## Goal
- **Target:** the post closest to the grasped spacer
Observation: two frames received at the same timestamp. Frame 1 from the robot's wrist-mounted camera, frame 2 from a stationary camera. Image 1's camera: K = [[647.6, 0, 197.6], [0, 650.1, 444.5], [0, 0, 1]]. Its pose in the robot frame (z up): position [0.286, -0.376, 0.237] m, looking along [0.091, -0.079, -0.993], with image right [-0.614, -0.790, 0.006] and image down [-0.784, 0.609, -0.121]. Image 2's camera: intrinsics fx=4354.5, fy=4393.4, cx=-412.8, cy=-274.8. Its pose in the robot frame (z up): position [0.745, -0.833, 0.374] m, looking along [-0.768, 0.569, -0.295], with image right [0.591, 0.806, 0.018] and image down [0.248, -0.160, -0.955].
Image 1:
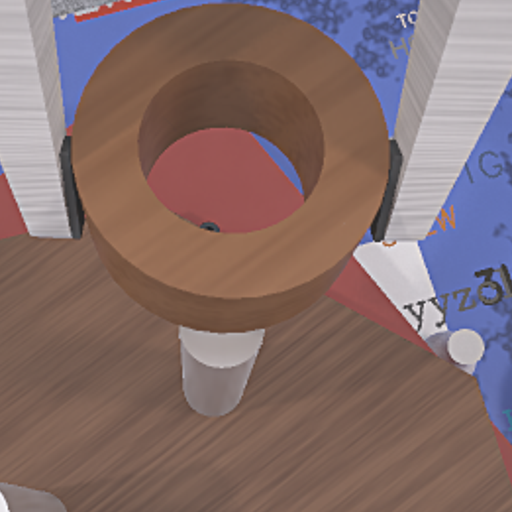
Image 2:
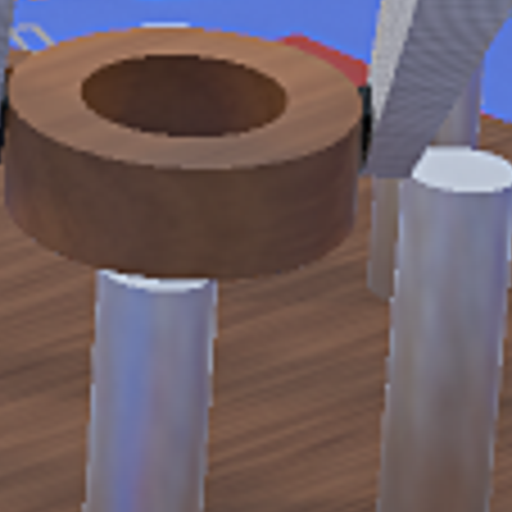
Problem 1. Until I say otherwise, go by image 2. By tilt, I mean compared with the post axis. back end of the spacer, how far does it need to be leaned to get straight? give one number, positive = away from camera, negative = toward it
+1.6°

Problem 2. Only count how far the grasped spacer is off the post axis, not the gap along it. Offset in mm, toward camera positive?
17.9 mm

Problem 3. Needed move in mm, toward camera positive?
-17.9 mm
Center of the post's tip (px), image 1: (222, 325)
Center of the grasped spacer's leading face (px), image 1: (224, 201)
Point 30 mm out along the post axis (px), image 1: (229, 269)
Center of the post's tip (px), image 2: (158, 265)
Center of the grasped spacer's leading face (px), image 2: (179, 205)
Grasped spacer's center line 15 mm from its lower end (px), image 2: (183, 109)
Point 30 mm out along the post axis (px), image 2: (170, 77)
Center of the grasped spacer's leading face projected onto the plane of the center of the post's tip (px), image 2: (172, 317)
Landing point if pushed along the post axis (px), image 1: (220, 242)
